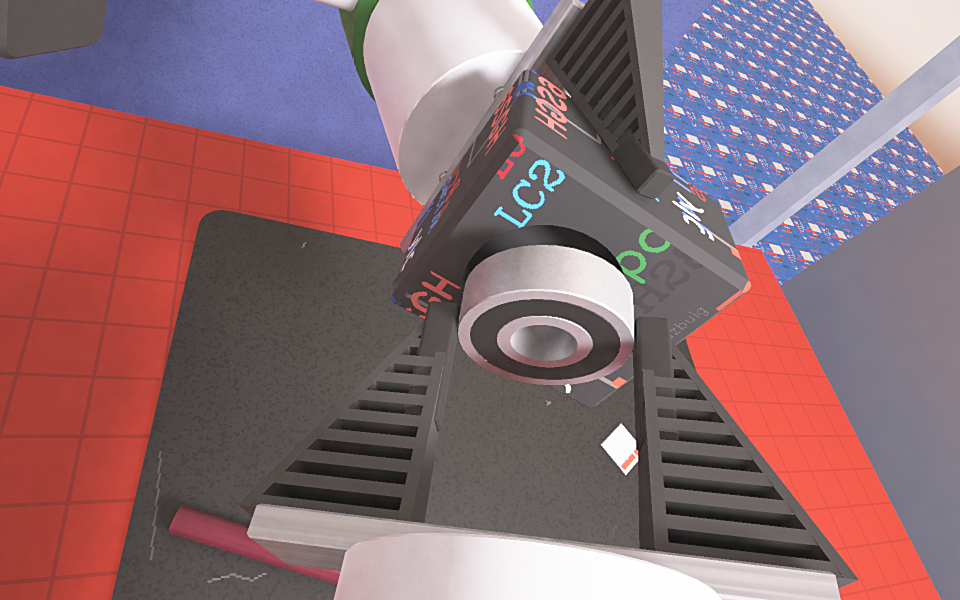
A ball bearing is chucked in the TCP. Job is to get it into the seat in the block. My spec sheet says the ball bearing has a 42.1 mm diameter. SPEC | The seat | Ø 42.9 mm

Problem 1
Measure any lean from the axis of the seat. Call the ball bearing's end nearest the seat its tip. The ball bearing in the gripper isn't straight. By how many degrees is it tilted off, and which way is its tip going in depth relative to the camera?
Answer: 14°, tip toward the camera

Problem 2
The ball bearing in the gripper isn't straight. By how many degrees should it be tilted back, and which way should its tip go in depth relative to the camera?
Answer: 14°, tip away from the camera

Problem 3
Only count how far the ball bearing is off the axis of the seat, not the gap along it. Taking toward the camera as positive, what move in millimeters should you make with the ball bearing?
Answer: -3 mm
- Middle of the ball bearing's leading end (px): (546, 300)
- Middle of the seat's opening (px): (542, 293)
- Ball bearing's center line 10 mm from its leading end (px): (544, 334)
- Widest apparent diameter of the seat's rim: 164 px
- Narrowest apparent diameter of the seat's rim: 126 px
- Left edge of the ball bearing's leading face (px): (464, 295)
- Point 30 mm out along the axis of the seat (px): (539, 379)
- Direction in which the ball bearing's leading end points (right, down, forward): [0.13, -0.80, 0.58]
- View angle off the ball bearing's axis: 54 degrees
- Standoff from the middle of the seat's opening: 6 mm
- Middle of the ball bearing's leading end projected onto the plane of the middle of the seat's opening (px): (547, 286)
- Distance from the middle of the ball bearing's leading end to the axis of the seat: 3 mm
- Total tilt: 14 degrees
